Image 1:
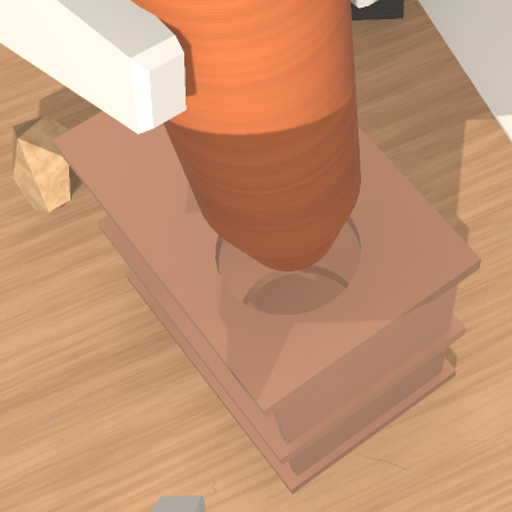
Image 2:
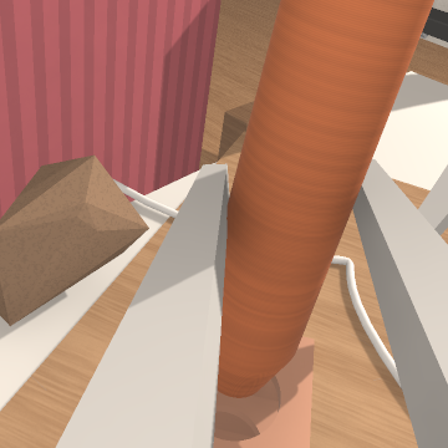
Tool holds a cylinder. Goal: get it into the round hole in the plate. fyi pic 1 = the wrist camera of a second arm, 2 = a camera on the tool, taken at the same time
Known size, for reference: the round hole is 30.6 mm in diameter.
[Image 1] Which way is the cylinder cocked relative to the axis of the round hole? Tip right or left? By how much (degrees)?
right, 2°
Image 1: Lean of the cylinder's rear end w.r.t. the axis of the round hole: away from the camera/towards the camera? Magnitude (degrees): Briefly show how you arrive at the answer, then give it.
If it were straight, the cylinder would be seen about 34° from end-on
It's seen about 29° from end-on
Its rear end leans 34 - 29 = 5° towards the camera, so its tip points away from the camera
Answer: towards, 5°
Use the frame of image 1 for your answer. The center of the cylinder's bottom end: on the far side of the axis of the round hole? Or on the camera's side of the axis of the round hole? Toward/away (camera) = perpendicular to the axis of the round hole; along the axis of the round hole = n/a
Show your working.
Image 1: tip at (289, 228), round hole at (288, 249)
Image 2: tip at (235, 369), round hole at (232, 390)
Let g be the gap along the axis, d the offset away from image 1's camera, and s the offset to the right in image 1
s ≈ 1.0 mm
In image 1 it looks 4.1 mm out along the axis: 0.54 g + 0.84 d = 4.1
In image 2 it looks 5.8 mm out along the axis: 0.57 g - 0.74 d + 0.36 s = 5.8
Solving: g = 8.7 mm, d = -0.7 mm
Answer: camera's side
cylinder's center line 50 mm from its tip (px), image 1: (248, 55)
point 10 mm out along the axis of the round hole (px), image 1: (283, 222)
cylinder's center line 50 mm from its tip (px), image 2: (277, 240)
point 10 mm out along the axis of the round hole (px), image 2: (237, 370)
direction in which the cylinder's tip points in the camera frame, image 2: [-0.24, 0.87, 0.43]
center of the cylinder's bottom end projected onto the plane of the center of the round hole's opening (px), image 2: (231, 387)
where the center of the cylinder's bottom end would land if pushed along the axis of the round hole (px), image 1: (293, 251)
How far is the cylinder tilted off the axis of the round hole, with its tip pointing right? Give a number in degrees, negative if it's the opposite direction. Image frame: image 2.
-4
